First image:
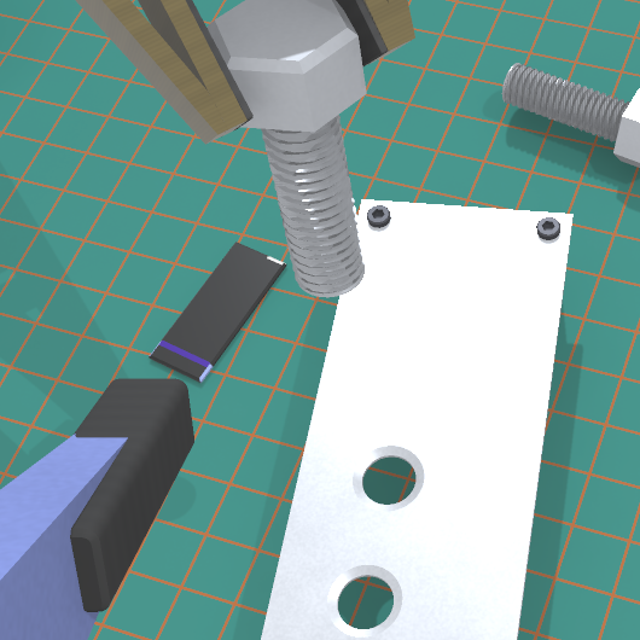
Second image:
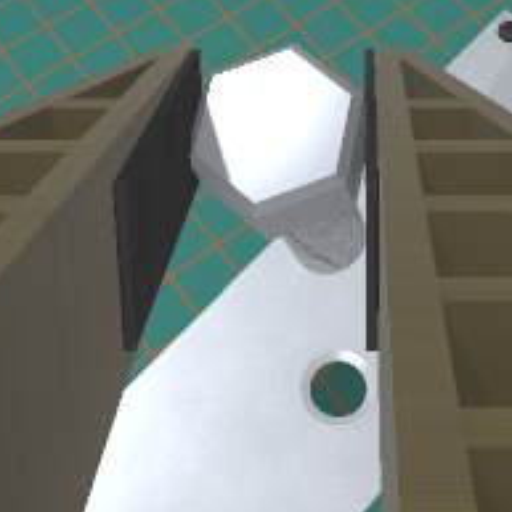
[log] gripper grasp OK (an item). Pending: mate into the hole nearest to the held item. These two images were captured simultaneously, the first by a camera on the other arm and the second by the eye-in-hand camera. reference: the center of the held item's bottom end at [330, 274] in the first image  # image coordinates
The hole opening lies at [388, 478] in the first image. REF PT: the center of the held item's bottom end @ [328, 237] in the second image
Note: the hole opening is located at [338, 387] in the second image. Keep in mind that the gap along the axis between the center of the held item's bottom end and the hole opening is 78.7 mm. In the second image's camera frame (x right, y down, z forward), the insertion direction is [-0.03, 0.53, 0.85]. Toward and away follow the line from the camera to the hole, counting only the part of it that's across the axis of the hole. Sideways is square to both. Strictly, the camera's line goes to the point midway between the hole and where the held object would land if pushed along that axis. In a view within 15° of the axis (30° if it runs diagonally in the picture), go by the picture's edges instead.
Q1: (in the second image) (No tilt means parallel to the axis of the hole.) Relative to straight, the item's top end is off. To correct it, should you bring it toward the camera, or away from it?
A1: away
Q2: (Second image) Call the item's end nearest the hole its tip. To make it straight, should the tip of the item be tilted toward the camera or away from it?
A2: The tip should be tilted 9° toward the camera.
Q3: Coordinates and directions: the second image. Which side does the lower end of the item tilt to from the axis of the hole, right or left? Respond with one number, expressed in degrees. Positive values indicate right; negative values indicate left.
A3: 8
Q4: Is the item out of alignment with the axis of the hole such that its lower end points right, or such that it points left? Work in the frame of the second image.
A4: right
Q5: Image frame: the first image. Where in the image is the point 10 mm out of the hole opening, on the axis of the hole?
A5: [381, 458]
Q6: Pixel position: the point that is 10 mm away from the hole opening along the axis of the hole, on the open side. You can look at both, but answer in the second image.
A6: [339, 372]
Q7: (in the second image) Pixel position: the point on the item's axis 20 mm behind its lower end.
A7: [309, 198]
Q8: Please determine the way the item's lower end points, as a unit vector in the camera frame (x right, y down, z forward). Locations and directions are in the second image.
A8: [0.10, 0.40, 0.91]
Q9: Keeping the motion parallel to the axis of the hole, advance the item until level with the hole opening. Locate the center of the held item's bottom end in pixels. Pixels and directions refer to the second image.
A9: [326, 388]
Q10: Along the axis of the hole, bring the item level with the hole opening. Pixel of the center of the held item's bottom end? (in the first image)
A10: [398, 471]
